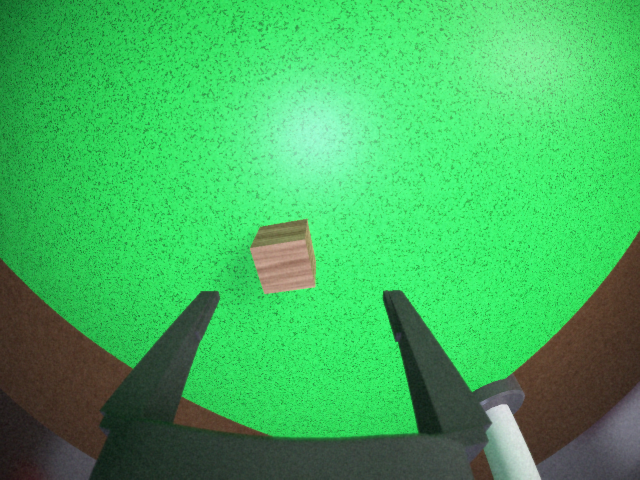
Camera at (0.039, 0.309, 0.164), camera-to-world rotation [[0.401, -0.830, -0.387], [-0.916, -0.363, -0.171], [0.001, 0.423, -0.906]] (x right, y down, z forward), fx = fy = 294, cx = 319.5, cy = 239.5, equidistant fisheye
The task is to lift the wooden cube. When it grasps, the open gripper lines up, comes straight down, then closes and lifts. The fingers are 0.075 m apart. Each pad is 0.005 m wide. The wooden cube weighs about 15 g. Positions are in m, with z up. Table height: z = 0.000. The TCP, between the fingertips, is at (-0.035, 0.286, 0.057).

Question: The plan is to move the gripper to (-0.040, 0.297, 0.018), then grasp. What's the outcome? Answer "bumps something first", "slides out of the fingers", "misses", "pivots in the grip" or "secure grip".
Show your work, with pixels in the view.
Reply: Open fingertips: (220, 255) and (349, 254)
Their height above the table: 0.018 m
Way in: clear.
The fingers overlap it by 0.011 m from their tips.
Width at the pads: 0.029 m
Once gripped, the pads press on it about 10° from head-on.
Weight: about 15 g
Center of mass: (286, 255), 0.002 m horizontally from the middle of where it's gripped
The pads can hold that.
Answer: secure grip
